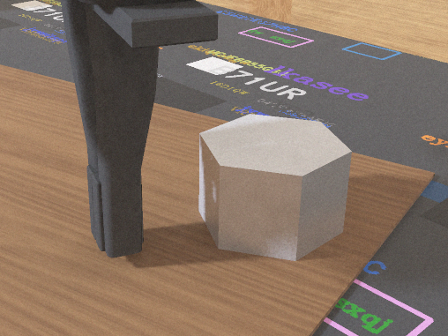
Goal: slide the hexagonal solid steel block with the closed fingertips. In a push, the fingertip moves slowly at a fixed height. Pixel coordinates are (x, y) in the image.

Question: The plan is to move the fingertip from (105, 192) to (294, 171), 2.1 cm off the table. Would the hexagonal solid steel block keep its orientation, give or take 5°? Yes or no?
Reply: No
